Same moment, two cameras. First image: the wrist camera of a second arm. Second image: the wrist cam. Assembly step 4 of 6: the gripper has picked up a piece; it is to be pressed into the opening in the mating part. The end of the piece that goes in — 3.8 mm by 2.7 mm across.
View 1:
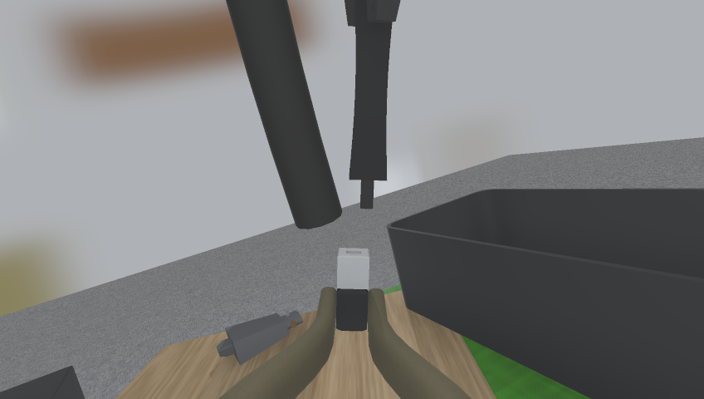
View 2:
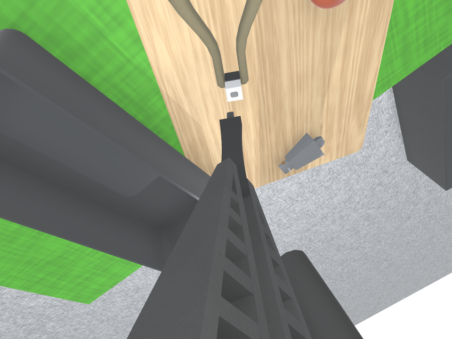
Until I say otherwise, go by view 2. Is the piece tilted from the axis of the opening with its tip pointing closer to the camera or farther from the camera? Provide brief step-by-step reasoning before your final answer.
If it were straight, the piece would be seen about 30° from end-on
It's seen about 28° from end-on
Its rear end leans 30 - 28 = 2° closer to the camera, so its tip points farther from the camera
Answer: farther
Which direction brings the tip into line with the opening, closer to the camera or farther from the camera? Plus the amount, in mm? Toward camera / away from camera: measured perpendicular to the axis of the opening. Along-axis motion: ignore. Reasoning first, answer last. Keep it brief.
View 2: tip at [230, 114], opening at [234, 94]
View 1: tip at [366, 207], opening at [353, 251]
Let g be the gap along the axis, d the offset away from view 2's camera, and s the offset to the right in view 2
s ≈ -3.1 mm
In view 2 it looks 9.9 mm out along the axis: 0.44 g + 0.9 d + 0.02 s = 9.9
In view 1 it looks 13.3 mm out along the axis: 0.95 g + 0.31 d + 0.03 s = 13.3
Solving: g = 12.5 mm, d = 5.0 mm
Answer: closer, 5.0 mm
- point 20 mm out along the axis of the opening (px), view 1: [355, 185]
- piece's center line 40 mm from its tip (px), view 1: [371, 68]
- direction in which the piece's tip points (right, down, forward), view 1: [-0.03, 0.97, 0.23]
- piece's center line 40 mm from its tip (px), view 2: [232, 157]
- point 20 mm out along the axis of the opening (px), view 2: [236, 112]
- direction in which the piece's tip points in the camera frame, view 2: [-0.01, -0.63, 0.78]
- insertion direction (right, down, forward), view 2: [-0.02, -0.66, 0.75]
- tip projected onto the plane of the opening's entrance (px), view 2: [229, 103]
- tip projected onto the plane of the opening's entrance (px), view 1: [365, 247]
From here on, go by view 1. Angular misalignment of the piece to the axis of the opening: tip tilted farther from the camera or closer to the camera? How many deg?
farther, 3°
